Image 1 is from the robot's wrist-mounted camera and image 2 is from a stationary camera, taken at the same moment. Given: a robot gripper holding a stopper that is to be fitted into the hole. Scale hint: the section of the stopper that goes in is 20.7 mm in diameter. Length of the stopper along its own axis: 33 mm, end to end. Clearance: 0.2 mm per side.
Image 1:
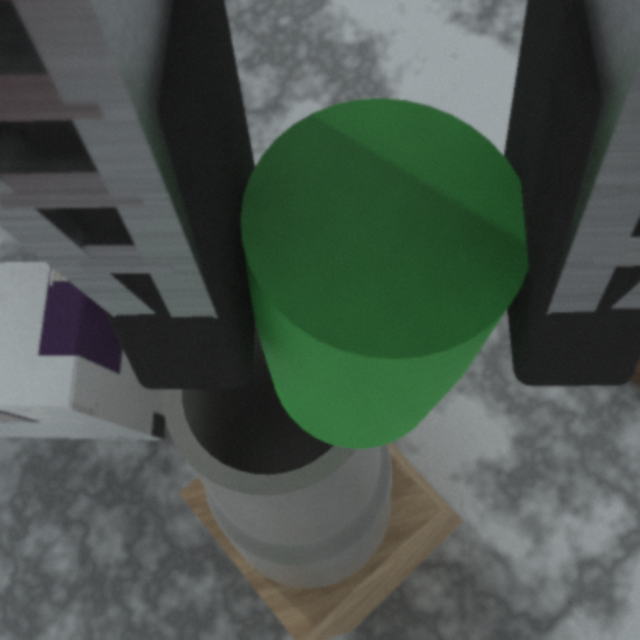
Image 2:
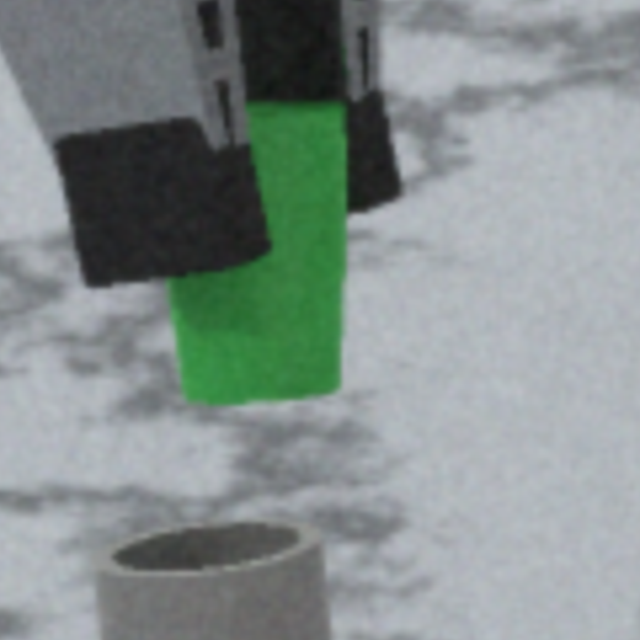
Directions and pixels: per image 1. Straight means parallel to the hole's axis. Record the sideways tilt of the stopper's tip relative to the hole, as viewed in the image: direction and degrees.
Left, 6°
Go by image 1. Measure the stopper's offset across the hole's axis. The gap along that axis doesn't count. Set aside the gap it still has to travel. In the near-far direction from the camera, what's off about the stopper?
It's too near the camera.
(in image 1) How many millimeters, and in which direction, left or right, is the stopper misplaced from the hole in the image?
10.0 mm, right
